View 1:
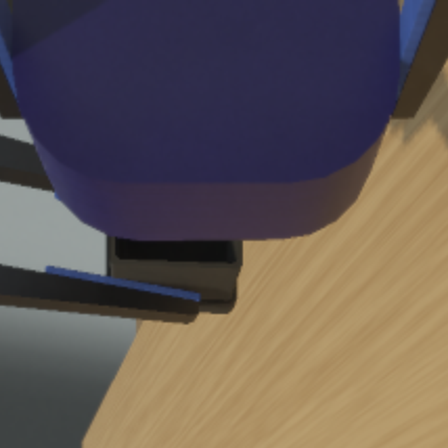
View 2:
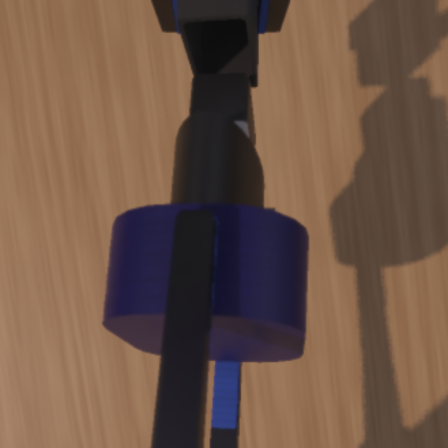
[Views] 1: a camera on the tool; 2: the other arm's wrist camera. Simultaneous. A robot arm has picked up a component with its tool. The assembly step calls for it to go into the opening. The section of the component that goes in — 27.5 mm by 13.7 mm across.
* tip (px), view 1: (210, 211)
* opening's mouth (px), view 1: (176, 231)
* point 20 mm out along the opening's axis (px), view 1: (182, 189)
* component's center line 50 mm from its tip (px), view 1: (207, 83)
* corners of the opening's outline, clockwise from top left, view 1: (114, 198), (236, 203), (237, 263), (115, 259)
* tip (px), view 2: (226, 106)
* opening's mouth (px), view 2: (221, 56)
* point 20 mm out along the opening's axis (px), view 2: (220, 134)
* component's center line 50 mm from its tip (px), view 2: (214, 294)
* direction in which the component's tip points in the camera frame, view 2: [0.06, -0.98, 0.20]
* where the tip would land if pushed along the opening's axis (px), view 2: (227, 72)
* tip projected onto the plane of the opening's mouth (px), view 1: (206, 229)
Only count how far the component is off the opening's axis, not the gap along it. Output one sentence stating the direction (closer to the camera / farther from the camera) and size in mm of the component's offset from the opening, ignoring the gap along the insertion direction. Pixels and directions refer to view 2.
The component is 7 mm farther from the camera.
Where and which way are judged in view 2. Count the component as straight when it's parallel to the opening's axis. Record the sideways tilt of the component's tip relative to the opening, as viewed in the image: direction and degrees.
Right, 3°
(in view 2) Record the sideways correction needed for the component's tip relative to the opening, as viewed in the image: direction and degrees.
Left, 3°
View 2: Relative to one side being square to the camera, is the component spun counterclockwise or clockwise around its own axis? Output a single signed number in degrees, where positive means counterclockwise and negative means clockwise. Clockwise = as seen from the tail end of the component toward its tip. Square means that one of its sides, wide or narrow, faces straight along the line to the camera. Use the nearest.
8
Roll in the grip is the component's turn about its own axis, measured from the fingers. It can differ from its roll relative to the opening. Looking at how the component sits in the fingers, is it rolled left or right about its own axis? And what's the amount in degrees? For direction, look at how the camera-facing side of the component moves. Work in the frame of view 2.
0 deg
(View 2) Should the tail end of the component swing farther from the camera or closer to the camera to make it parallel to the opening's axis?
farther
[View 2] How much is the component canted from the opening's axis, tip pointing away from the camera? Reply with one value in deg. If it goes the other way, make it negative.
6
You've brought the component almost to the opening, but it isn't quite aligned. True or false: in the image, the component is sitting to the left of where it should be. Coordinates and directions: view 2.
False
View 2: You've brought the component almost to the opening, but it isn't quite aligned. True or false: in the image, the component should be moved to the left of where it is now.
True
